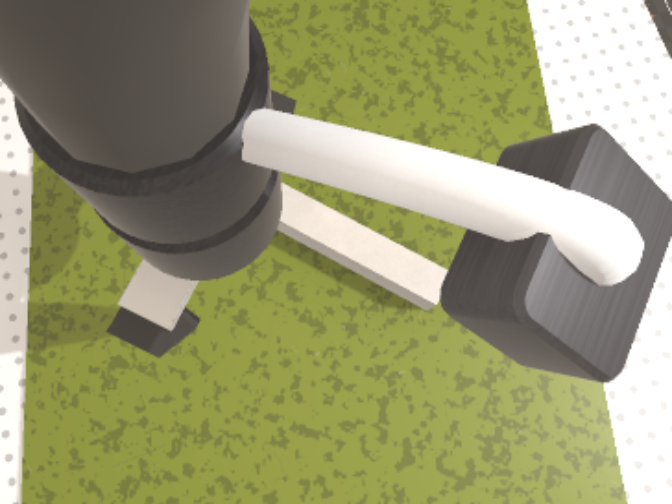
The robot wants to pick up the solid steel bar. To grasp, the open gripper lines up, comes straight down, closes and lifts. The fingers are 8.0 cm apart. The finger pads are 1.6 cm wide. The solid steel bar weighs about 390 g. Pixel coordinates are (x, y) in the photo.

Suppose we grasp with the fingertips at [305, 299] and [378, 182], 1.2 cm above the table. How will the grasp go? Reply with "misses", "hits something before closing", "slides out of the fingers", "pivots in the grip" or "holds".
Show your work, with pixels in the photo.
Way in: clear.
The fingers overlap it by 0.8 cm from their tips.
Width at the pads: 2.0 cm
Once gripped, the pads press on it head-on.
Weight: about 390 g
Center of mass: [342, 240], 0.1 cm horizontally from the middle of where it's gripped
The pads can hold that.
Answer: holds
